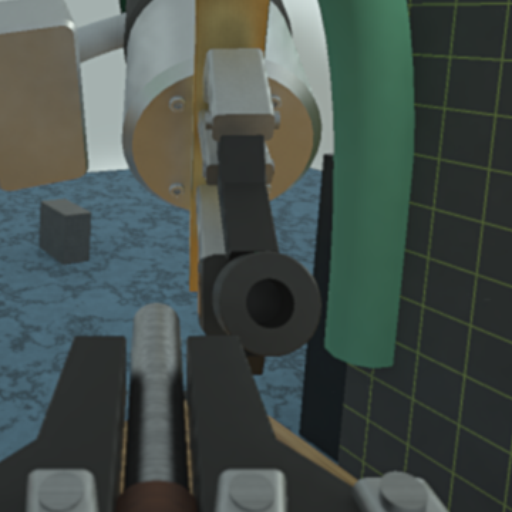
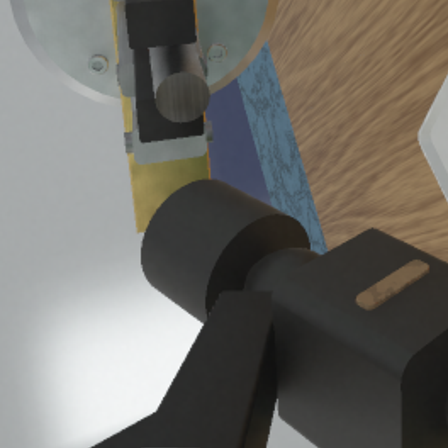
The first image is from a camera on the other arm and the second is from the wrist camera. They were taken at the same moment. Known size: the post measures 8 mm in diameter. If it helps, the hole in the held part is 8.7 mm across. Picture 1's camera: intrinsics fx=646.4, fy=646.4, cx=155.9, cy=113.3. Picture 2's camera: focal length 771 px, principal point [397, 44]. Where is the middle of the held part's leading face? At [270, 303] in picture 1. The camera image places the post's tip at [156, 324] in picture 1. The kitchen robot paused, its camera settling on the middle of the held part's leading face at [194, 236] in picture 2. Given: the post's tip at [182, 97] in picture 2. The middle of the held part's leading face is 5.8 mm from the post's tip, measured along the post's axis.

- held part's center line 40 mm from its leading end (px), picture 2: [387, 355]
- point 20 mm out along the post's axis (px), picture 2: [194, 149]
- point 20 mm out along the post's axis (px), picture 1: [156, 266]
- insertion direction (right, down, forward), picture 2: [-0.32, -0.27, 0.91]
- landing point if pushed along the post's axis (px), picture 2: [191, 218]
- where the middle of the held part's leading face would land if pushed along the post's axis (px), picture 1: [276, 321]
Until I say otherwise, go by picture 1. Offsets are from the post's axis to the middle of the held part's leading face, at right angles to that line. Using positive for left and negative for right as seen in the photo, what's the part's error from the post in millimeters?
-20.1 mm
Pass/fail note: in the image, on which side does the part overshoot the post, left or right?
Right
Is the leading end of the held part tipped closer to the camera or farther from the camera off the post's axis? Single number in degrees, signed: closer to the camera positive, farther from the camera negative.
29
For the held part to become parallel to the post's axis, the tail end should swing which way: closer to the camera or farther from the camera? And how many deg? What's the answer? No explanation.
closer, 29°
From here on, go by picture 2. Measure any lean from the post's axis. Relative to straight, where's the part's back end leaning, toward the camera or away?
It's leaning away from the camera.
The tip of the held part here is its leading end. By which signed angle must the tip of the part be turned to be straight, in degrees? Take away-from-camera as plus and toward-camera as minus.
+3°
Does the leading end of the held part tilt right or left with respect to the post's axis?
left
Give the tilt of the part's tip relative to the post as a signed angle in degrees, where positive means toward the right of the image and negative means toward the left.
-29°
